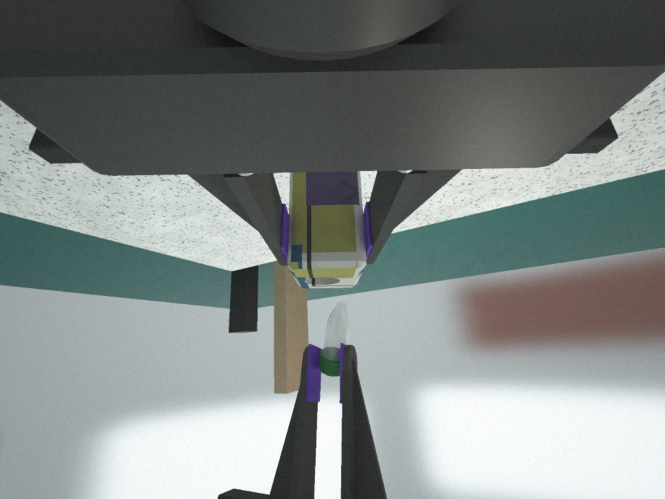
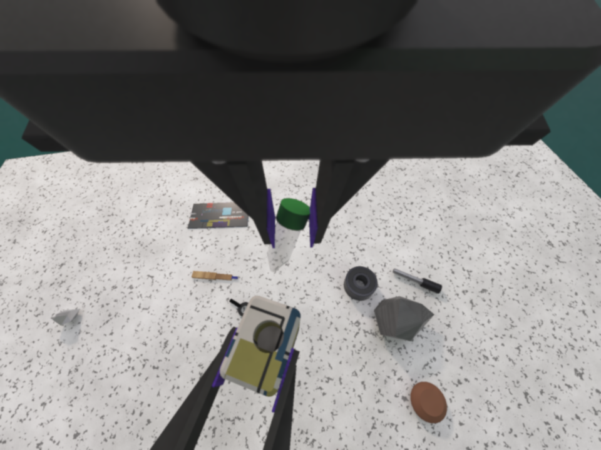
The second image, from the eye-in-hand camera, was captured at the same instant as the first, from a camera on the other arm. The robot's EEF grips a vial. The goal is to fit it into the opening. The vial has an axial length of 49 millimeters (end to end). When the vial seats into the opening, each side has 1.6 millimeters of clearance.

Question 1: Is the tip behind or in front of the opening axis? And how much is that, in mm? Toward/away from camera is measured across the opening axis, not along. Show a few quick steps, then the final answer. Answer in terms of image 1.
Tip at (342, 301), opening at (322, 281)
Gap along the axis ≈ 5.0 mm
Pushed straight in, it lands at (341, 293)
Its miss has a component of 12.4 px away from the viewer
Scale that way ≈ 0.33 px/mm
Offset = 12.4 / 0.33 = 37.6 mm
=> behind, 37.6 mm
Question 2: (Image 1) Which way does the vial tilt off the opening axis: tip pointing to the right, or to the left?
right
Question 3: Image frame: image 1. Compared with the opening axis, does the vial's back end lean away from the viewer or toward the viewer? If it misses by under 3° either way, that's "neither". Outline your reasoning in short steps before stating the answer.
If it were straight, the vial would be seen about 82° from end-on
It's seen about 112° from end-on
Its back end leans 112 - 82 = 30° away from the viewer, so its tip points toward the viewer
=> away
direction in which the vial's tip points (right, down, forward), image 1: [0.13, -0.96, -0.23]
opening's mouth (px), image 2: (268, 336)
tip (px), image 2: (272, 270)
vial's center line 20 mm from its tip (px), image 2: (281, 246)
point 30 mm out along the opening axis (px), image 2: (263, 327)
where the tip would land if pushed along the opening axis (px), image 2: (273, 272)
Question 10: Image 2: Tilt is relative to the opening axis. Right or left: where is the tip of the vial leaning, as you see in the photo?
left
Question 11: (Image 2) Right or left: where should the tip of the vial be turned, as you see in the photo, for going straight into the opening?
right
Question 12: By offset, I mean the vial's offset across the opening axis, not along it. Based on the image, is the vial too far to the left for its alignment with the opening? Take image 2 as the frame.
No
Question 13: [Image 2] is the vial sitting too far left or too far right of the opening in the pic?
too far right
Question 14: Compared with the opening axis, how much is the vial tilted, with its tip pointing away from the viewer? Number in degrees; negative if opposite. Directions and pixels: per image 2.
-20
